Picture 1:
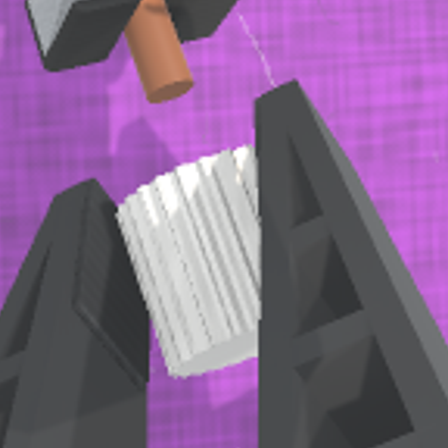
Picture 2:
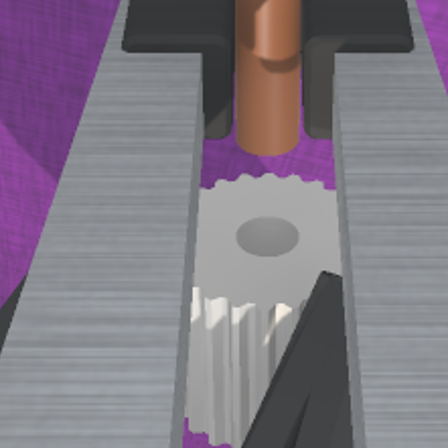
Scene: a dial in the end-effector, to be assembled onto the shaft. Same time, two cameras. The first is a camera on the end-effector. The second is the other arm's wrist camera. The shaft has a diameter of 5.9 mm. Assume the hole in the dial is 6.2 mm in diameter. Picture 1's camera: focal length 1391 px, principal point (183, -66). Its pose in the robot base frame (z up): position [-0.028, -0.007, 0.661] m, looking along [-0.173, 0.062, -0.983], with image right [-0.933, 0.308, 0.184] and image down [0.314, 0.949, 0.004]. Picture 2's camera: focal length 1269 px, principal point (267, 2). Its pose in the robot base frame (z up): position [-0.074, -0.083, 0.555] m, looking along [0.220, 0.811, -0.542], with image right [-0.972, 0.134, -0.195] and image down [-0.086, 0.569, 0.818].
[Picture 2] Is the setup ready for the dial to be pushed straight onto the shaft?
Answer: Yes. It's lined up and straight, so push it straight on.
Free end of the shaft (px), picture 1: (170, 91)
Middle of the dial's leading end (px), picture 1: (203, 183)
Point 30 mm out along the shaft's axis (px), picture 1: (261, 343)
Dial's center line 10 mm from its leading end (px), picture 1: (234, 267)
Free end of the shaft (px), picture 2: (267, 137)
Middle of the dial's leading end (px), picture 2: (267, 236)
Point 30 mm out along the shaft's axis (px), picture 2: (266, 379)
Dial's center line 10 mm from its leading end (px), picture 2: (267, 315)
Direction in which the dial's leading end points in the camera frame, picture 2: [0.00, -0.88, -0.47]
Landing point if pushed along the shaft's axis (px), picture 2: (267, 137)
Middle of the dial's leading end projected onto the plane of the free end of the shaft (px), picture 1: (171, 91)
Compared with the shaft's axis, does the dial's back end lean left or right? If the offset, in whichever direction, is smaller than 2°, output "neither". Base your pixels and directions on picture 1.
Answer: neither
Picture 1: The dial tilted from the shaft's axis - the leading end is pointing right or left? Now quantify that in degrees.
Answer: 0°
